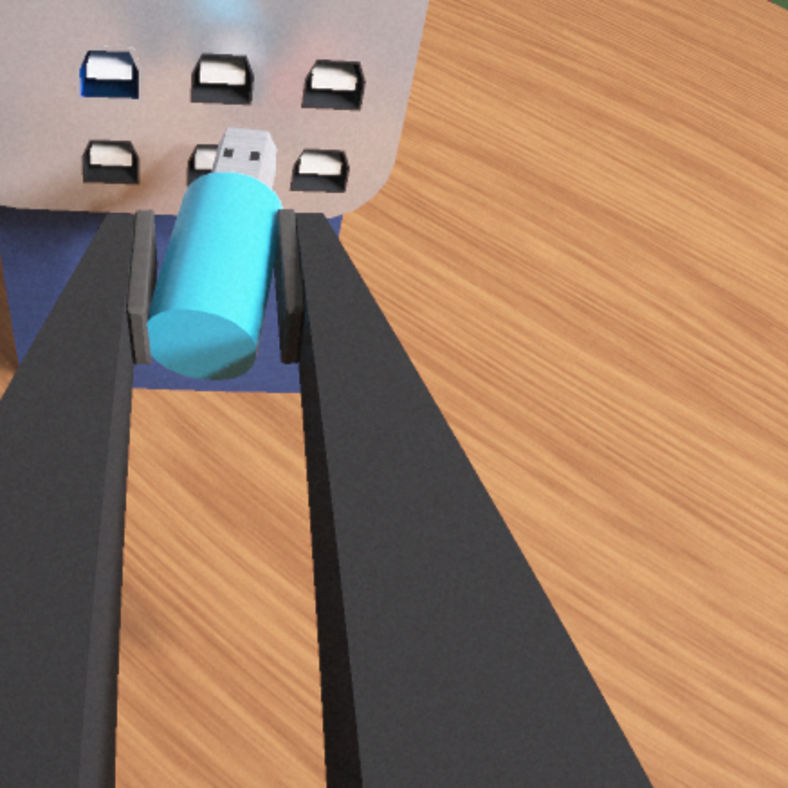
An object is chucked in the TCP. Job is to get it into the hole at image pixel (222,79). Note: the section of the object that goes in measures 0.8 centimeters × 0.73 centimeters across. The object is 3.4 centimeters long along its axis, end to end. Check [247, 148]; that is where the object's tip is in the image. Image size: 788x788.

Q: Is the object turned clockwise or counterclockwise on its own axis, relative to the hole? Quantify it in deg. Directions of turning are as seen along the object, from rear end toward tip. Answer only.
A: Counterclockwise, 3 degrees
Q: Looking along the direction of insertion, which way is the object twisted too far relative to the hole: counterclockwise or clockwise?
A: counterclockwise
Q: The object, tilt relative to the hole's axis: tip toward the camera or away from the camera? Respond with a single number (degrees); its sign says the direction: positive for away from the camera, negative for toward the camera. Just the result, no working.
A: -4
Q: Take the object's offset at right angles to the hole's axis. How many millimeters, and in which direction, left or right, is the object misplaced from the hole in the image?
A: 3.2 mm, right
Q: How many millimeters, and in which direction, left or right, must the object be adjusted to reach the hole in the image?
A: 3.2 mm, left
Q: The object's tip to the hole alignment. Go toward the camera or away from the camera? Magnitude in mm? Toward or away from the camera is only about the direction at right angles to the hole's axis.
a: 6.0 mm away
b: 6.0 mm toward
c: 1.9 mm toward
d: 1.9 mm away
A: b
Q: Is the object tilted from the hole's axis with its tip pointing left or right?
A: Right
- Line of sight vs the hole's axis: 31 degrees
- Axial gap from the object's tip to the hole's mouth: 8.9 mm
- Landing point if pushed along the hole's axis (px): [245, 113]
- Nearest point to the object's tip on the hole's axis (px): [223, 112]
